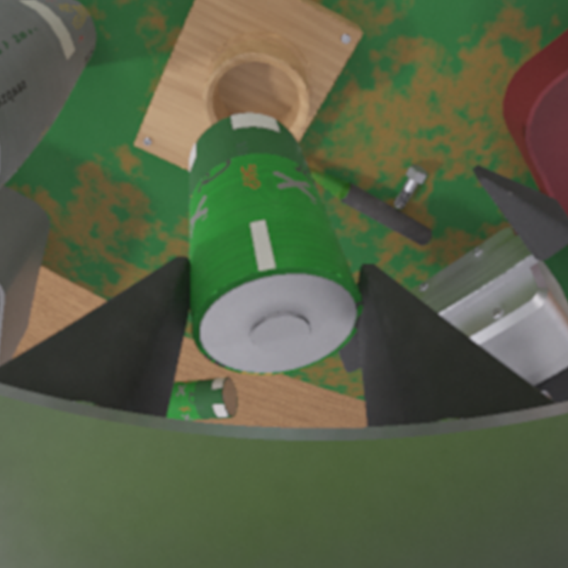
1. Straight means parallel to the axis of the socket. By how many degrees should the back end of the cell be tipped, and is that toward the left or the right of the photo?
10.6°, toward the left.
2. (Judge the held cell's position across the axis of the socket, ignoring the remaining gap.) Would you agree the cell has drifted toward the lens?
Yes
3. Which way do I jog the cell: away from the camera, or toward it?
away
